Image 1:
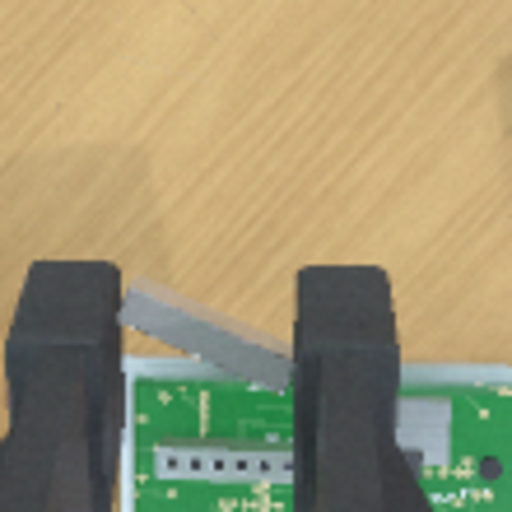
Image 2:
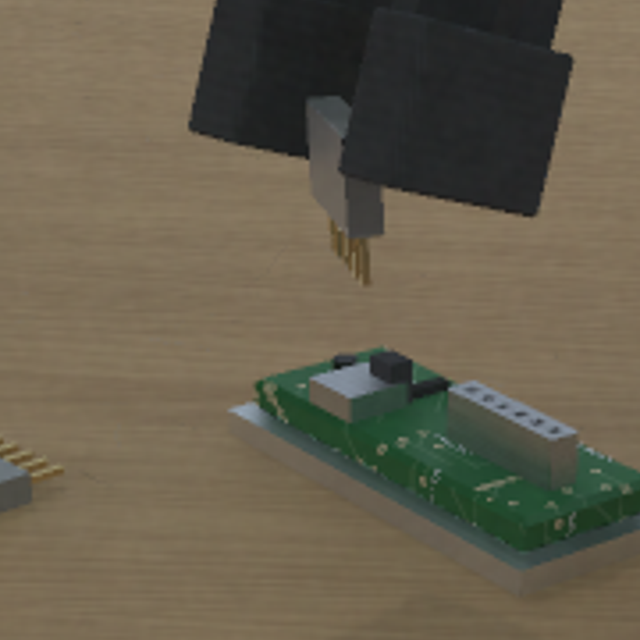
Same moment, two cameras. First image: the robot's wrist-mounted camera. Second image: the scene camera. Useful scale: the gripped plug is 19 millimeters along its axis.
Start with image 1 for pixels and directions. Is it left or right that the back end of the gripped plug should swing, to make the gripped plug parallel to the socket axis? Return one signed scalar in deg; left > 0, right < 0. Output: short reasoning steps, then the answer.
Leading end at (211,318)
10 mm back along its center line: (208,330)
If it were straight, that would be at (202,331)
The difference has a component of 6.7 px right
At about 7.97 px/mm, that's 6.7 / 7.97 = 0.8 mm
Its back end leans asin(0.8 / 10) = 5° that way, so its leading end points left
Answer: 5
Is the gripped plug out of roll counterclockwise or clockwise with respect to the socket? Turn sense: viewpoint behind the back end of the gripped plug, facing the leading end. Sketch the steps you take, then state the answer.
Across its leading end, its midline runs from (147,289) to (276,347)
Matched to the socket, that would run from (141,317) to (282,319)
So it's rolled about 24° clockwise
Answer: Clockwise
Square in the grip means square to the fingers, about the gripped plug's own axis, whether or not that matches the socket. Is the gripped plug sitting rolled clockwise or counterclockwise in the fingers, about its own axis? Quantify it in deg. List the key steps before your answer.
Across its leading end, its midline runs from (147,289) to (276,347)
Square in the fingers, that would run from (141,317) to (282,319)
So it's rolled about 24° clockwise
Answer: 24° clockwise
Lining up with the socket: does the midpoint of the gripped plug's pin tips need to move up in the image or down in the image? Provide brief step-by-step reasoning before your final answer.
Leading end at (211,318), socket at (229,465)
Gap along the axis ≈ 25.9 mm
Pushed straight in, it lands at (232,291)
Its miss has a component of 174.8 px up in the image
Scale that way ≈ 6.54 px/mm
Offset = 174.8 / 6.54 = 26.7 mm
Answer: Down
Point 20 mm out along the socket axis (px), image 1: (213,502)
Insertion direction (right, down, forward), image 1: [0.05, 0.02, 1.00]
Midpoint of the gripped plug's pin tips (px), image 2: (350,266)
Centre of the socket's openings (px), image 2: (511,409)
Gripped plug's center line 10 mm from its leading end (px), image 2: (345,188)
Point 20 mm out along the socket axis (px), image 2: (515,269)
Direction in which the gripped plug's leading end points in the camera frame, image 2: [0.03, 0.94, 0.33]
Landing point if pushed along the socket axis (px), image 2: (350,456)
